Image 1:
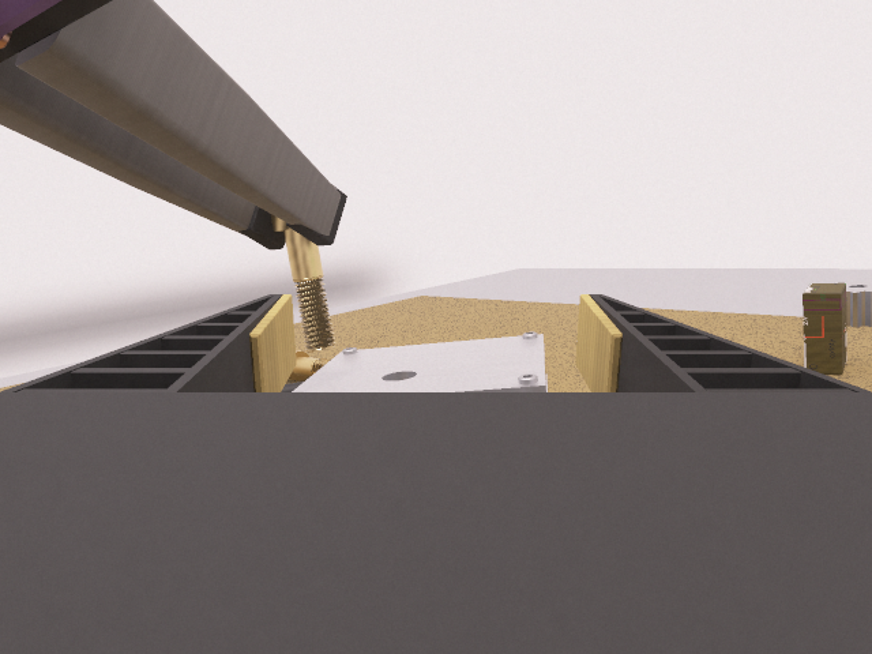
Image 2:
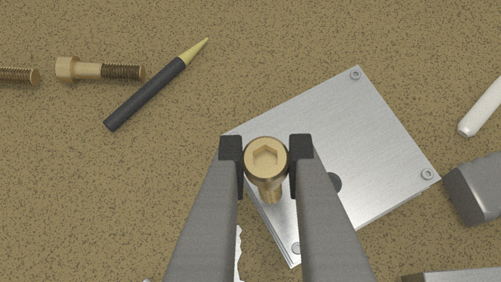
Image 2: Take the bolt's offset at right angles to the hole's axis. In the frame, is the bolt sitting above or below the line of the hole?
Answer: Below
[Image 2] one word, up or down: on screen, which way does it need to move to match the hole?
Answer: up
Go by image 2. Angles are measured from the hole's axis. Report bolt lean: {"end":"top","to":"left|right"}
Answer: {"end":"top","to":"left"}
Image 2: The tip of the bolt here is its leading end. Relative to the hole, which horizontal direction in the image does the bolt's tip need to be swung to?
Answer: Left
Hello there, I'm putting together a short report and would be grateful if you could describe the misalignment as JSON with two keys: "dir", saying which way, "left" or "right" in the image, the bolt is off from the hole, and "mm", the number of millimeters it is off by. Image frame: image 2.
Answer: {"dir": "left", "mm": 31}
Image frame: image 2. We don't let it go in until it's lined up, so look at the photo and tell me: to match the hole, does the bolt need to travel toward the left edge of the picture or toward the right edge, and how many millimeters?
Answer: Toward the right edge, 31 mm
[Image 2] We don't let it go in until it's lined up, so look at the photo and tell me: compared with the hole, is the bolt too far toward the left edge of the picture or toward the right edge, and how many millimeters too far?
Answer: Toward the left edge, 31 mm
